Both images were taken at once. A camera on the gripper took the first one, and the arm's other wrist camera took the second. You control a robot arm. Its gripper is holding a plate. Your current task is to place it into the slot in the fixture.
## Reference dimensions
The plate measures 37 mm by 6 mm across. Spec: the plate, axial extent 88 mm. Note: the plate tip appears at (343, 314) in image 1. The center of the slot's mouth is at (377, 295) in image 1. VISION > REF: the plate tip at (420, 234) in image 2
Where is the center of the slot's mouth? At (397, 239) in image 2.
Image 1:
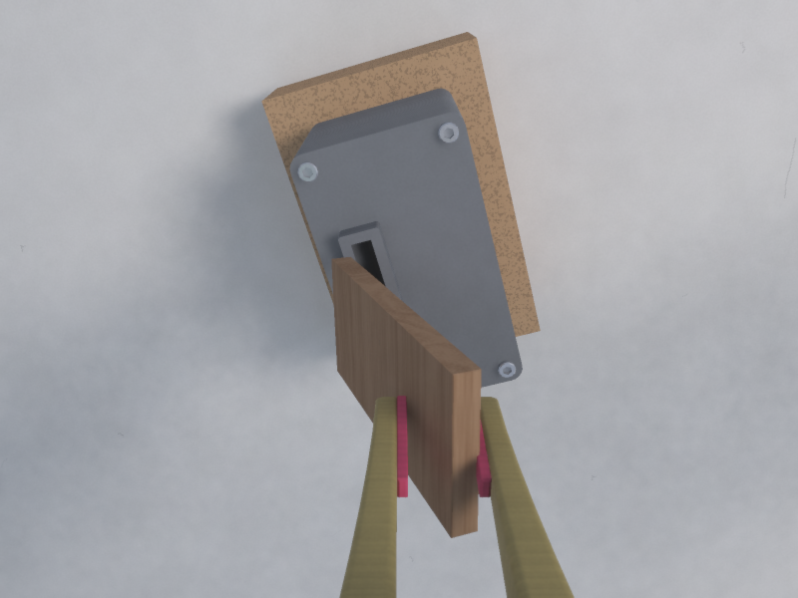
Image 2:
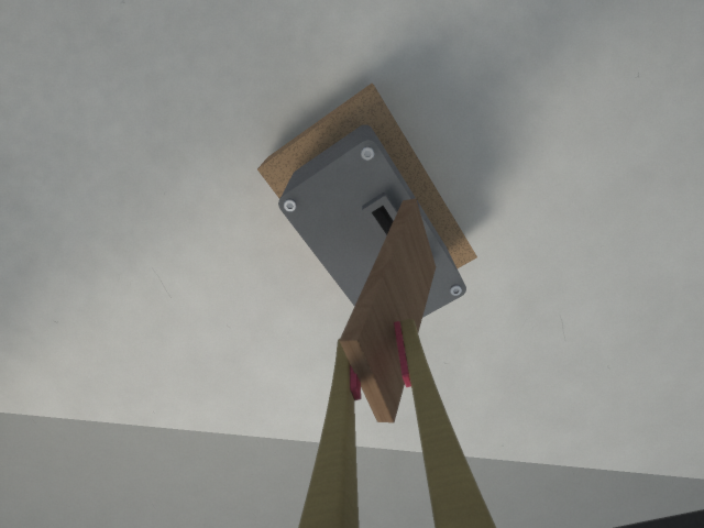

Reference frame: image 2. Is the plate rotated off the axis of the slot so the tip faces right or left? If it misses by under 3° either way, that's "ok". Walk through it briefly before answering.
Tip at (420, 234)
50 mm back along its center line: (395, 305)
If it were straight, that would be at (439, 285)
The difference has a component of 48.4 px left
At about 2.77 px/mm, that's 48.4 / 2.77 = 17.5 mm
Its back end leans asin(17.5 / 50) = 20° that way, so its tip points right
=> right
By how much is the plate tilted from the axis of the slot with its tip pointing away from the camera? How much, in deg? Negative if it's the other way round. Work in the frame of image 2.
-6
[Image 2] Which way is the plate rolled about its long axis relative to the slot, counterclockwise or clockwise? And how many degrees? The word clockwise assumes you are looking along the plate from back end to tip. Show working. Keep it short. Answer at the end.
Across its tip, its midline runs from (413, 235) to (426, 233)
Matched to the slot, that would run from (414, 237) to (425, 232)
So it's rolled about 16° clockwise
=> clockwise, 16°
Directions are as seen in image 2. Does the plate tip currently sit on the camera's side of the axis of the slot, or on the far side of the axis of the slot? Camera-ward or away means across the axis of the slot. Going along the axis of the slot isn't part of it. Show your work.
Image 2: tip at (420, 234), slot at (397, 239)
Image 1: tip at (343, 314), slot at (377, 295)
Let g be the gap along the axis, d the offset away from image 2's camera, and s the offset to the right in image 2
s ≈ 10.5 mm
In image 2 it looks 0.3 mm out along the axis: 0.38 g + 0.92 d - 0.06 s = 0.3
In image 1 it looks 6.8 mm out along the axis: 0.41 g - 0.91 d + 0.09 s = 6.8
Solving: g = 8.6 mm, d = -2.5 mm
=> camera's side
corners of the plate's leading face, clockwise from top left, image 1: (331, 258), (350, 256), (355, 367), (337, 370)
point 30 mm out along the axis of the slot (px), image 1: (374, 339)
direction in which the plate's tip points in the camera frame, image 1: [-0.35, -0.30, 0.89]
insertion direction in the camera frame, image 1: [0.00, -0.42, 0.91]
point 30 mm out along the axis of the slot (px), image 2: (404, 266)
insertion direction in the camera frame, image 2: [0.00, -0.42, 0.91]
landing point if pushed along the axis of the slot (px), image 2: (417, 228)
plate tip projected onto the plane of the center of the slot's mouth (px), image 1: (345, 303)
